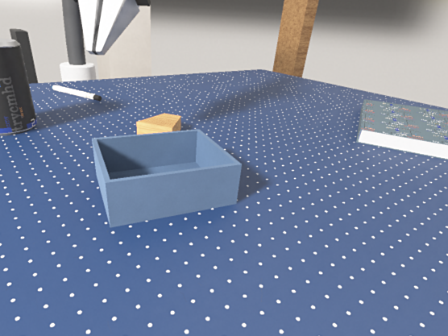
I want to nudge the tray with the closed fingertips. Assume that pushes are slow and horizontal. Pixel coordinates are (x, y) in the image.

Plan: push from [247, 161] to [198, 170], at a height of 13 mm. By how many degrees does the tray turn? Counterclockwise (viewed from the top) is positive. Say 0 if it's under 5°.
0
